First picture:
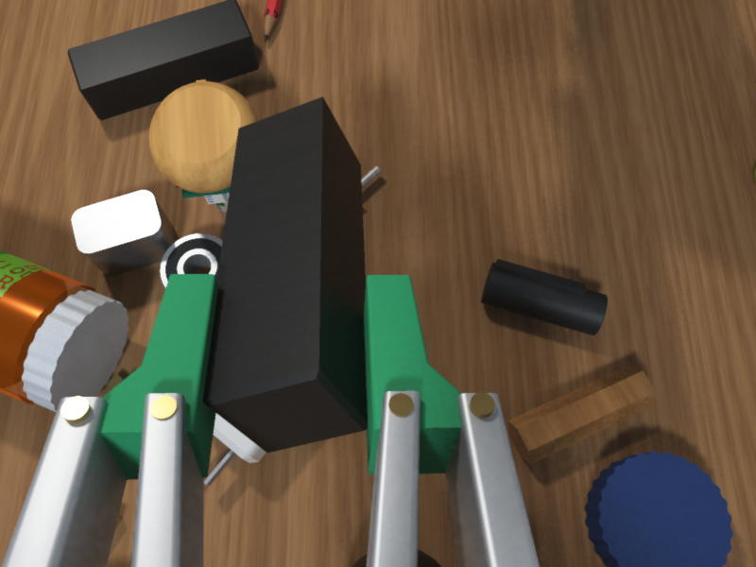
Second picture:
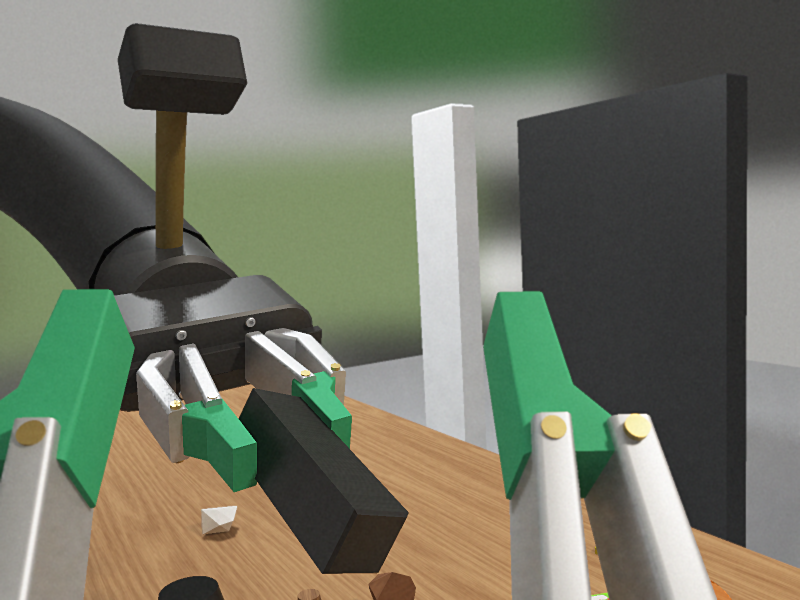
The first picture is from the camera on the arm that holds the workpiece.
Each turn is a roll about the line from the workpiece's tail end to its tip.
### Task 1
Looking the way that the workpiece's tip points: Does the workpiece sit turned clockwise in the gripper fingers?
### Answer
no
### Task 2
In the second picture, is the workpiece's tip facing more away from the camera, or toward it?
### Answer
toward
